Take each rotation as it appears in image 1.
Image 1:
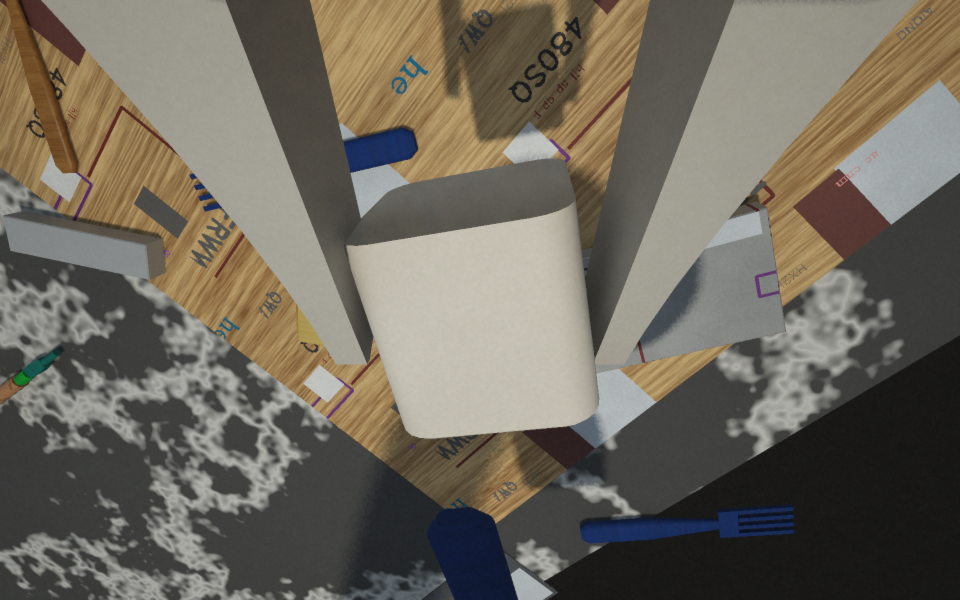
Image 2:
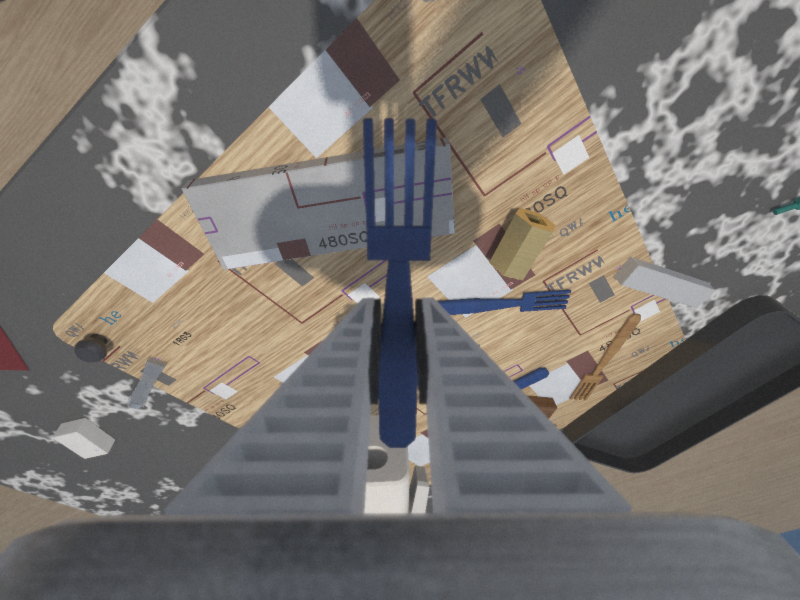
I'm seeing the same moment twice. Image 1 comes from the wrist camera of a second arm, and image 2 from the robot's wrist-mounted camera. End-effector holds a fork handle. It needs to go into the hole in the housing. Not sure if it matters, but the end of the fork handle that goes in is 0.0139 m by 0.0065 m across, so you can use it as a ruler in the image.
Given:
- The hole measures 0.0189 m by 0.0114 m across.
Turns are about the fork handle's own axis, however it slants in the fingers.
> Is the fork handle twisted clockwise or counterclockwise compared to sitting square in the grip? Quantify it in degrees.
0.0 degrees

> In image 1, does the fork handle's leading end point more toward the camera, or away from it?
toward
